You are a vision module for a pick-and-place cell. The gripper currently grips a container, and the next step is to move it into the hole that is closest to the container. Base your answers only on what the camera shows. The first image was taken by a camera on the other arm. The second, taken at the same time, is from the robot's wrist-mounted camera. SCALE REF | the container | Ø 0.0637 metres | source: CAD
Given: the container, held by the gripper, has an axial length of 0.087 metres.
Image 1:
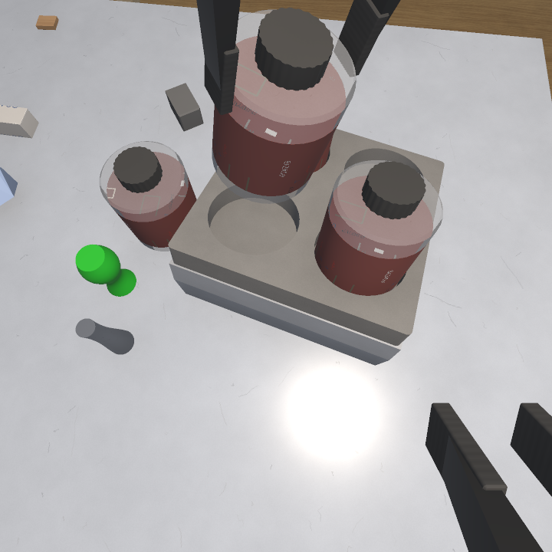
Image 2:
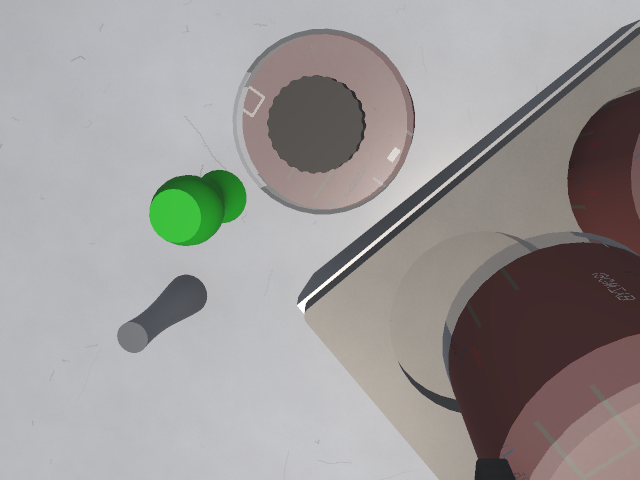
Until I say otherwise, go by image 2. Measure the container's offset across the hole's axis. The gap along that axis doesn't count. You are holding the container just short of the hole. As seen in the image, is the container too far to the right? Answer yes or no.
Yes
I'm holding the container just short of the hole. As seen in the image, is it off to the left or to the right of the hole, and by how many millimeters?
To the right, 7.9 mm
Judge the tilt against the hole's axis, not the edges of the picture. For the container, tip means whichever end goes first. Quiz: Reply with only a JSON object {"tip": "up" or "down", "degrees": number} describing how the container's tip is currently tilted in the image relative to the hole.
{"tip": "up", "degrees": 15}
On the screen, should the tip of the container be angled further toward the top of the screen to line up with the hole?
No
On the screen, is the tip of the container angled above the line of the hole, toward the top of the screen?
Yes
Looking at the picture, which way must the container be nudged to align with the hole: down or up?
Down
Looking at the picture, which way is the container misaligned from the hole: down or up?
Up
